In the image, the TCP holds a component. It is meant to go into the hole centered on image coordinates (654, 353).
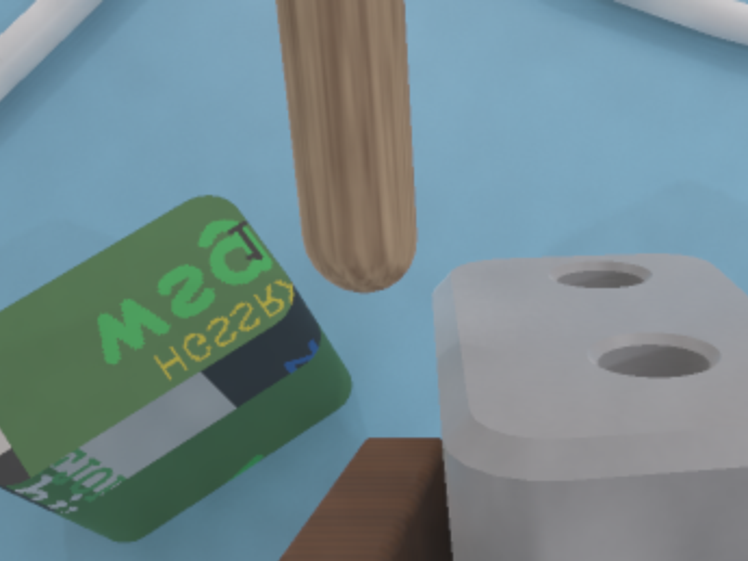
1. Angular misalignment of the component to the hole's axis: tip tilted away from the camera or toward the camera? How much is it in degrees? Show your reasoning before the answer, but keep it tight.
If it were straight, the component would be seen about 75° from end-on
It's seen about 75° from end-on
Its back end leans 75 - 75 = 0°
=> 0 degrees
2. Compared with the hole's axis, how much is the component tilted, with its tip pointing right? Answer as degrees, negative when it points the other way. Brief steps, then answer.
Tip at (364, 290)
10 mm back along its center line: (352, 140)
If it were straight, that would be at (345, 140)
The difference has a component of 6.6 px right
At about 15.43 px/mm, that's 6.6 / 15.43 = 0.4 mm
Its back end leans asin(0.4 / 10) = 2° that way, so its tip points left
=> -2
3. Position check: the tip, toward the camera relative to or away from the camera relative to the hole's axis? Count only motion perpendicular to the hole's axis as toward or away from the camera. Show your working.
Tip at (364, 290), hole at (654, 353)
Gap along the axis ≈ 3.7 mm
Pushed straight in, it lands at (371, 339)
Its miss has a component of 21.6 px away from the camera
Scale that way ≈ 4.51 px/mm
Offset = 21.6 / 4.51 = 4.8 mm
=> Away
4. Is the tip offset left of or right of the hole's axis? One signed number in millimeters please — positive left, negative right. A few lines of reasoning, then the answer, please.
Tip at (364, 290), hole at (654, 353)
Gap along the axis ≈ 3.7 mm
Pushed straight in, it lands at (371, 339)
Its miss has a component of 281.9 px left
Scale that way ≈ 13.81 px/mm
Offset = 281.9 / 13.81 = 20.4 mm
=> 20.4
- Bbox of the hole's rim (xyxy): [597, 335, 710, 373]
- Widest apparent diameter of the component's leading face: 51 px
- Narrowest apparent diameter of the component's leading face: 13 px
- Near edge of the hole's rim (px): (663, 373)
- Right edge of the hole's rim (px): (709, 352)
